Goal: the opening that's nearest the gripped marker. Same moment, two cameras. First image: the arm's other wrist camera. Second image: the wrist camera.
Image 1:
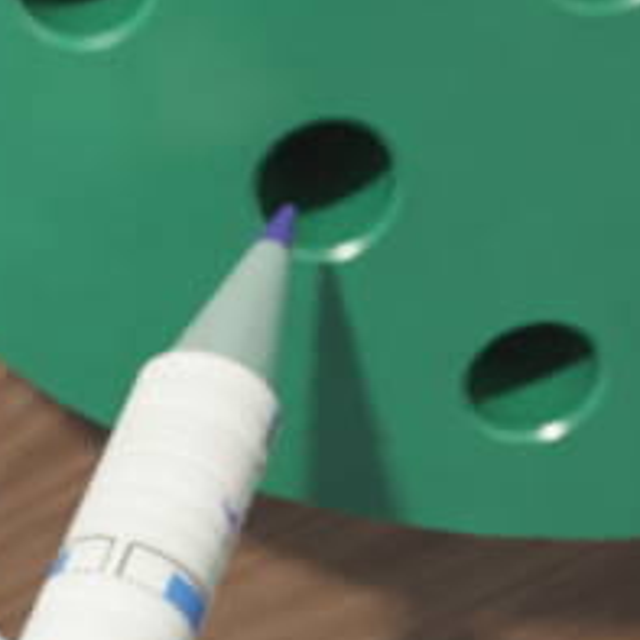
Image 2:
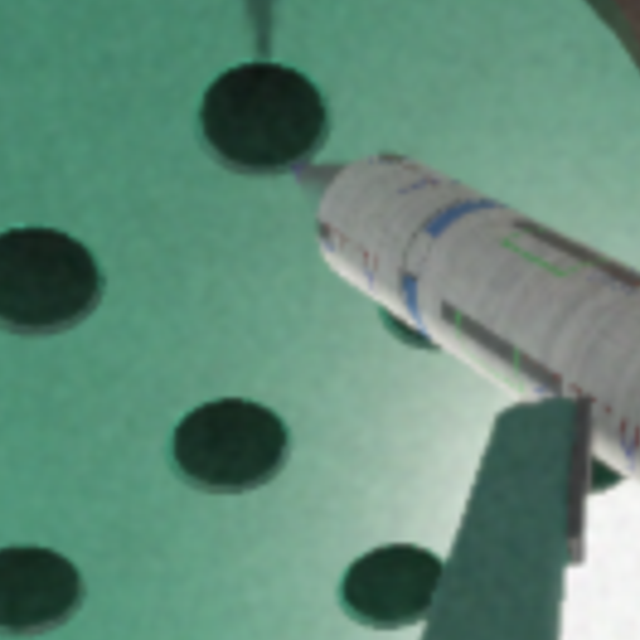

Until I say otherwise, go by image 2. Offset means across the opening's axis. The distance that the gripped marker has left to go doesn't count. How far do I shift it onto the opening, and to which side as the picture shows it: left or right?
4.7 mm to the left
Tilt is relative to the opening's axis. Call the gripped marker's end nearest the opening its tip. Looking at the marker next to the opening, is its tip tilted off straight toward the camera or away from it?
Its tip is tilted off away from the camera.
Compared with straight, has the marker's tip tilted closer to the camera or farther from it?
Farther from the camera.
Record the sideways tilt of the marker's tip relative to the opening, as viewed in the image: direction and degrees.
Left, 19°
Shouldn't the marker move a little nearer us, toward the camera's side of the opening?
Yes
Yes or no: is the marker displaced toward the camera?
No
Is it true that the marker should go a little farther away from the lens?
No
